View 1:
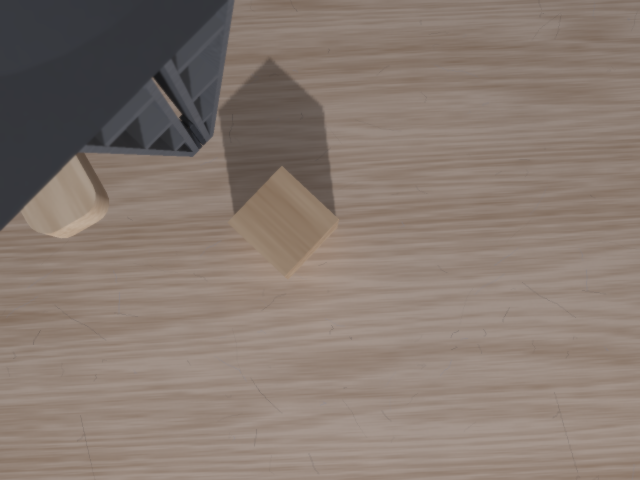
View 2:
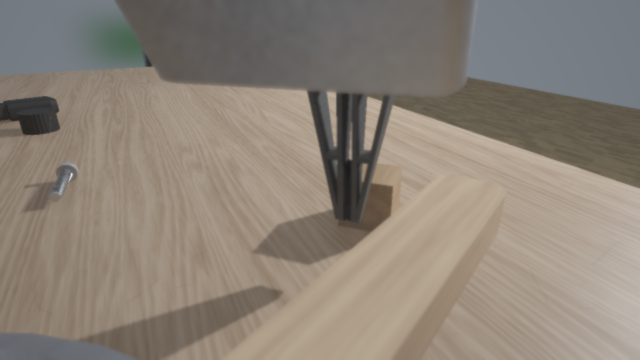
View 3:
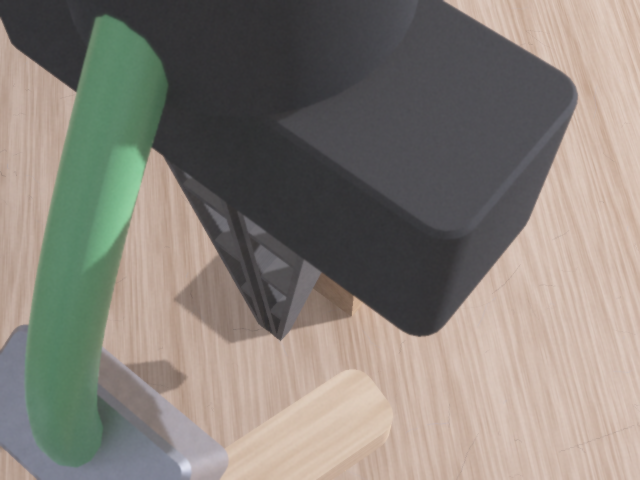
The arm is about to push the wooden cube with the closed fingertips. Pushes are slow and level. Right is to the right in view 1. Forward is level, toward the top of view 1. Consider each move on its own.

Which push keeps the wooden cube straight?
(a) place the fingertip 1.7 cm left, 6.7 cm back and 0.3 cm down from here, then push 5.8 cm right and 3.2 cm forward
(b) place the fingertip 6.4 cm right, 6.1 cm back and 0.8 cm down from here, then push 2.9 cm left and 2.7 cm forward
(b)

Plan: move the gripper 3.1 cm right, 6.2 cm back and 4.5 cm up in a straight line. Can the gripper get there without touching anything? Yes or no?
Yes

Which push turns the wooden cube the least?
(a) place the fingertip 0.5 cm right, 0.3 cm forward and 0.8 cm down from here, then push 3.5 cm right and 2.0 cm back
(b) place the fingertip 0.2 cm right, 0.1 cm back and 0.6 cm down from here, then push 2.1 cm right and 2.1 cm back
(b)
